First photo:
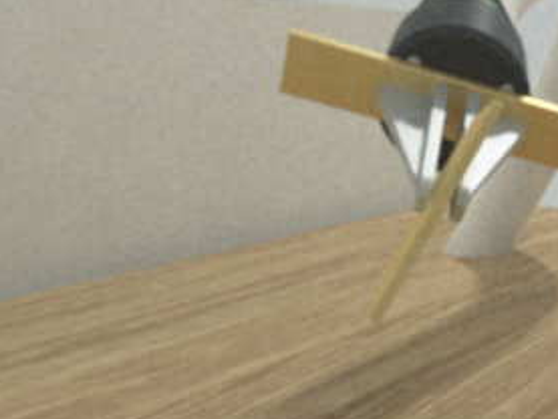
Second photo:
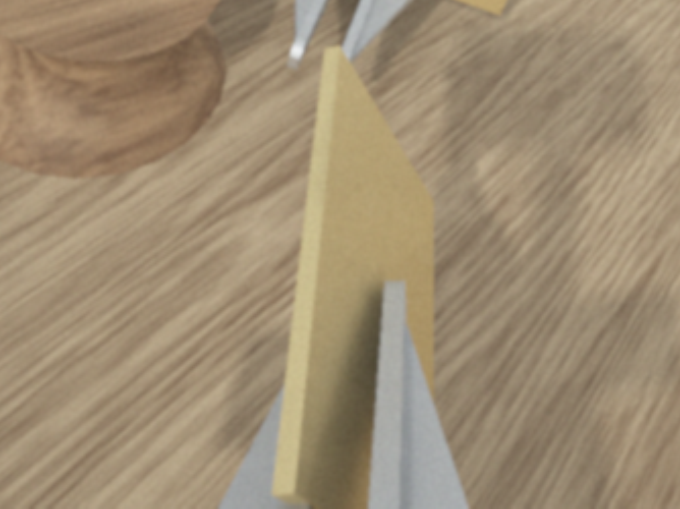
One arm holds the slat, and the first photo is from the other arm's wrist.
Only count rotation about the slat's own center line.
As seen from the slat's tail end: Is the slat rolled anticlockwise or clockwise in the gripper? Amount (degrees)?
15.5 degrees anticlockwise
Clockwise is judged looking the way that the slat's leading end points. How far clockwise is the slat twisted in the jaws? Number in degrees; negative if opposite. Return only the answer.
-15.5
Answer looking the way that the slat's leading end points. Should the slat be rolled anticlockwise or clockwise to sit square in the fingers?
clockwise
